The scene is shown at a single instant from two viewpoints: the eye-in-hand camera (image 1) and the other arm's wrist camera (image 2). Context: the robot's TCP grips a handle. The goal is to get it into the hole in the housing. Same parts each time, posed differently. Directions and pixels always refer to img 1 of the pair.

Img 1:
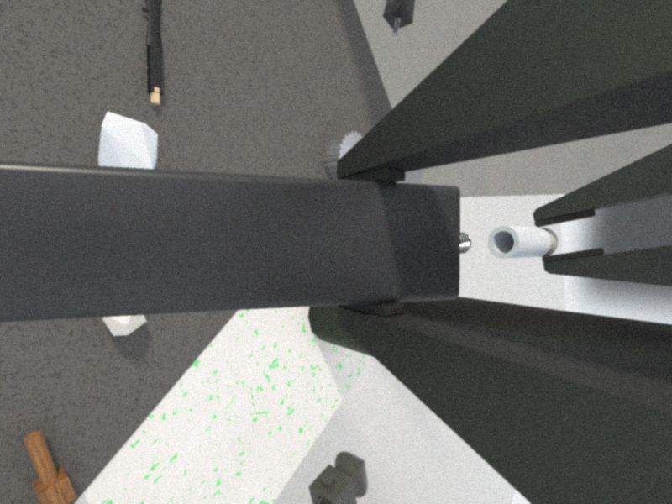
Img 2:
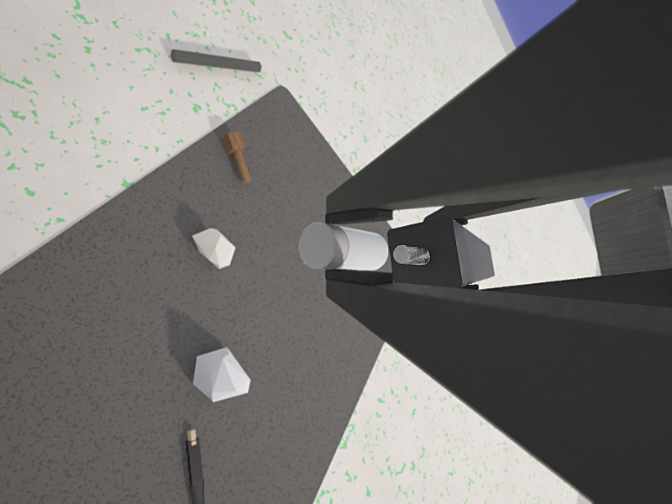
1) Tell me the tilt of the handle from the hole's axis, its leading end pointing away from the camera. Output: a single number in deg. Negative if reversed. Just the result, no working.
0

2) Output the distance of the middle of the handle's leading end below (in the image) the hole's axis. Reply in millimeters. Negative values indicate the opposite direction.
0.2

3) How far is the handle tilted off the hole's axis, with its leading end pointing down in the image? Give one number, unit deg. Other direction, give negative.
0

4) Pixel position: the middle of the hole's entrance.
(502, 242)

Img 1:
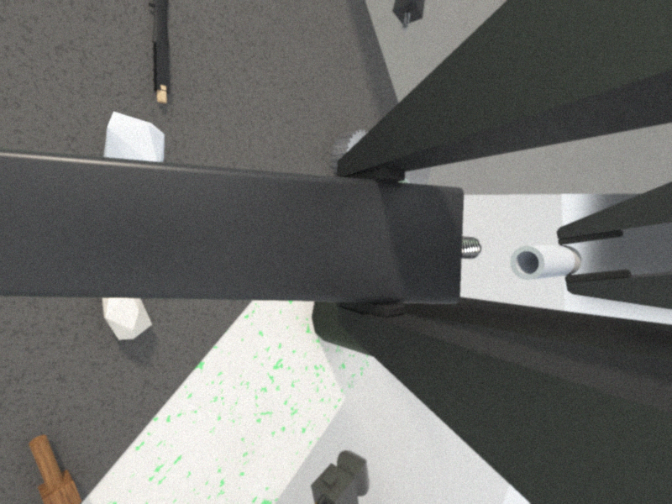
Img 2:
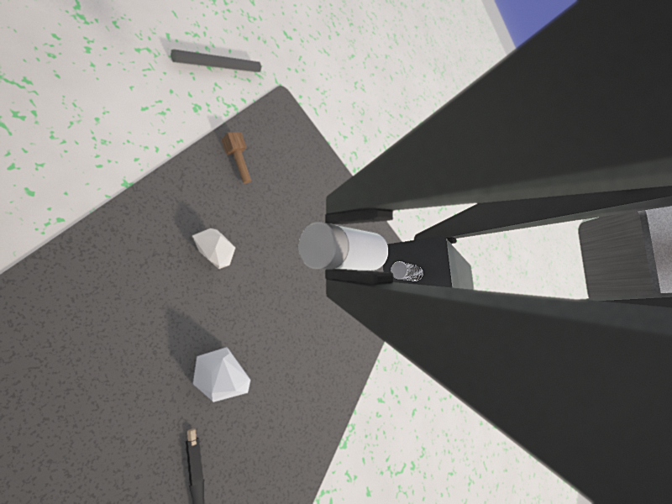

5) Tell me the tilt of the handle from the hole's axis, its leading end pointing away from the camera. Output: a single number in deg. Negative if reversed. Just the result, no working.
-5

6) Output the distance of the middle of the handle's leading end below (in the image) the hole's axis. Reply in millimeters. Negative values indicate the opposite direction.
-4.7

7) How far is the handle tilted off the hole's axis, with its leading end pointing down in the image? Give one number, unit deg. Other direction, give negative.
3

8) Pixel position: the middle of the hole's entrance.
(526, 262)

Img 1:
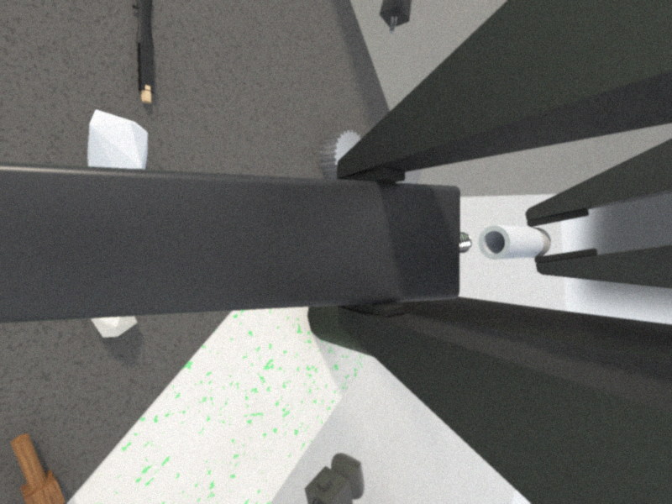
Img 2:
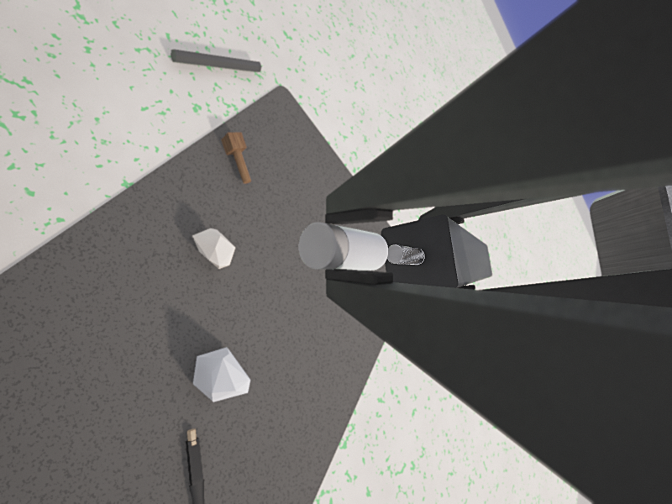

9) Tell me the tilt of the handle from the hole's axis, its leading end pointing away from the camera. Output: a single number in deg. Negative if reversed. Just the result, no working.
0

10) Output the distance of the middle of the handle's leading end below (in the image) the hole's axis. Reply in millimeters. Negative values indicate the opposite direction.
0.0

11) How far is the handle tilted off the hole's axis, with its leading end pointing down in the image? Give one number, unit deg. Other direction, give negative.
0

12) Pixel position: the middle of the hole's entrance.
(493, 242)

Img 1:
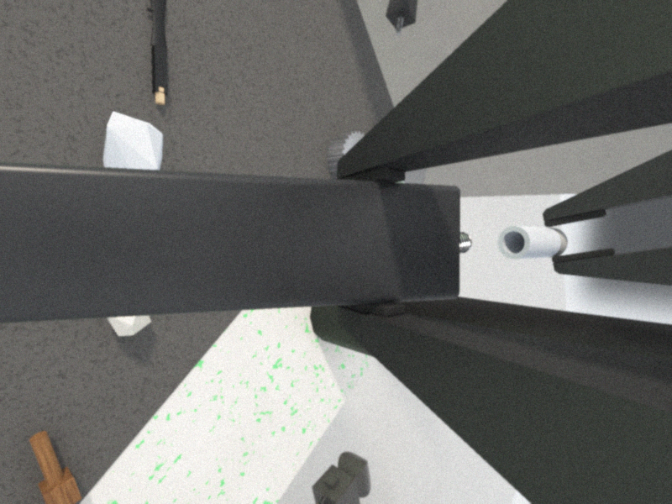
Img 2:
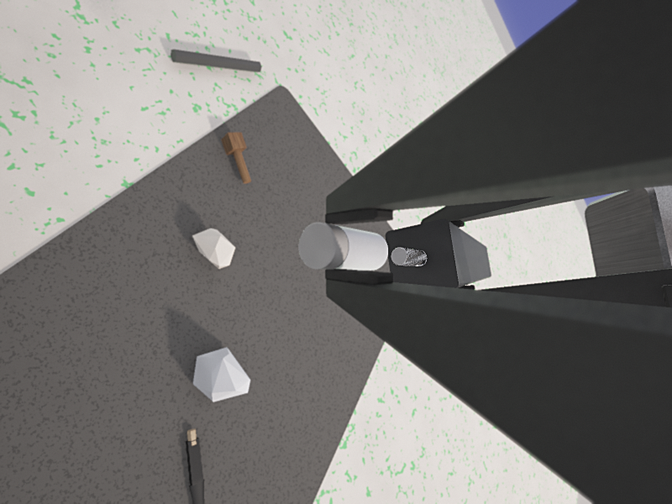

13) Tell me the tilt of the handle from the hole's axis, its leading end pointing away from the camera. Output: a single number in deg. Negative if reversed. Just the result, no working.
0

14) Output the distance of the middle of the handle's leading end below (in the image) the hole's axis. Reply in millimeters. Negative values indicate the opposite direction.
0.0

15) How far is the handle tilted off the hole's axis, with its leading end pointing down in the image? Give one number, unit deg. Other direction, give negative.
0

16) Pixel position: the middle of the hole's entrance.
(513, 242)
